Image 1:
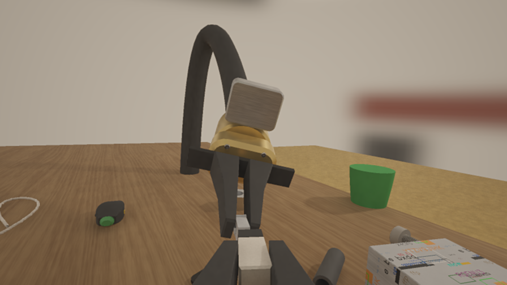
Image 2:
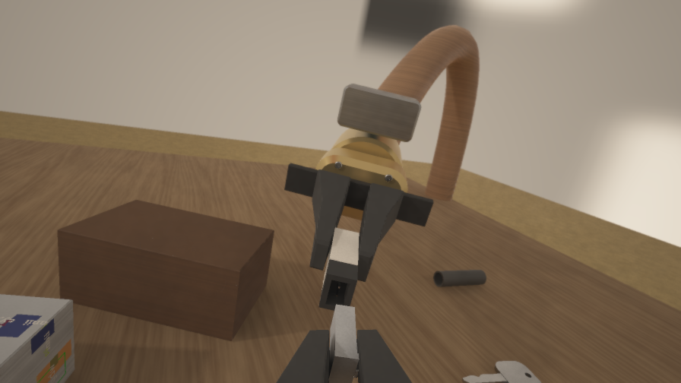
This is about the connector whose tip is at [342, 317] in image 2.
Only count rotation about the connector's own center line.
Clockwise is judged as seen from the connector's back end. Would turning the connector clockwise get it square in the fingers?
No
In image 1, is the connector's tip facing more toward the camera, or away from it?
Toward
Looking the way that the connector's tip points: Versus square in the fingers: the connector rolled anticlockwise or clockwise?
Clockwise
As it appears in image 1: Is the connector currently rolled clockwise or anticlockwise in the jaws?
Anticlockwise
